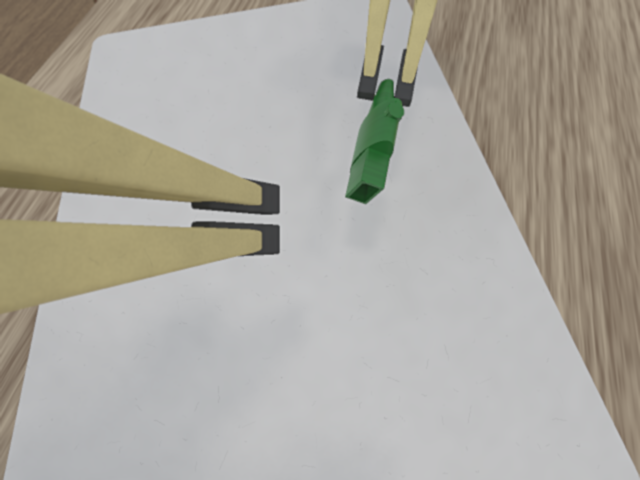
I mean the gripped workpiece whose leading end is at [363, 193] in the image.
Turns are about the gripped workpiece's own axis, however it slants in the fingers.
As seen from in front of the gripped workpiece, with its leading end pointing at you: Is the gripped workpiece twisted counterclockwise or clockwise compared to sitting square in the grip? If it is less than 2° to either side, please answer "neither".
clockwise

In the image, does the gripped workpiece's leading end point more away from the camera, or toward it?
toward

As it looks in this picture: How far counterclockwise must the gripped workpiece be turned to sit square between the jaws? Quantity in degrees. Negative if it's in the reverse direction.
17.5
